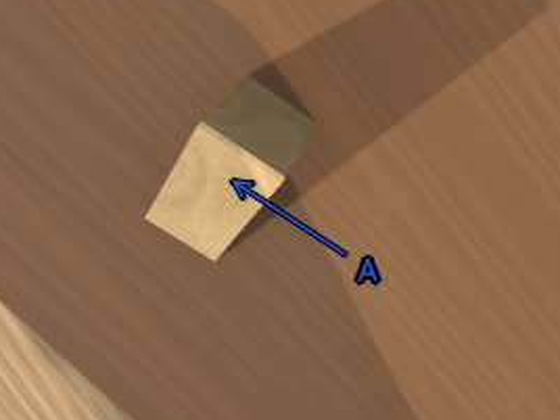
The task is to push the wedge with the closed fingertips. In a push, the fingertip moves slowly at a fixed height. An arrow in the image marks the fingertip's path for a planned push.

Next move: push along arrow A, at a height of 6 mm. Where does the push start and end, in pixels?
From (344, 254) to (233, 181)

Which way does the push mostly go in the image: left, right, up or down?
left

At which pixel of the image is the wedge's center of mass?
(232, 167)

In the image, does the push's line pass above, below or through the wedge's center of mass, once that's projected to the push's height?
Below it

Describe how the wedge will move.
It slides, and turns clockwise by about 35° (seen from above).
